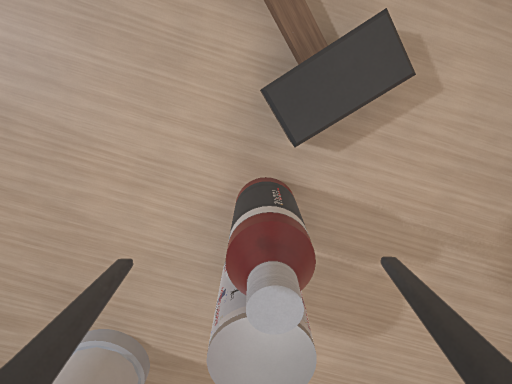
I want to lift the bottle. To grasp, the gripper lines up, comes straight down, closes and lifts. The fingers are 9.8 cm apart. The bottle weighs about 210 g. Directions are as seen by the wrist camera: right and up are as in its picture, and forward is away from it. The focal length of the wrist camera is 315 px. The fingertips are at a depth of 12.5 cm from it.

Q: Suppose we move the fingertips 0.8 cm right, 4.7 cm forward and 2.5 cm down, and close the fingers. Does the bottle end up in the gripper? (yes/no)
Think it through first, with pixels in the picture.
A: Open fingertips: [182, 288] and [361, 287]
Their height above the table: 13.0 cm
Way in: clear.
The fingers overlap it by 2.1 cm from their tips.
Width at the pads: 2.7 cm
Once gripped, the pads press on it head-on.
Weight: about 210 g
Center of mass: [268, 234], 0.2 cm horizontally from the middle of where it's gripped
The pads can hold that.
Answer: yes
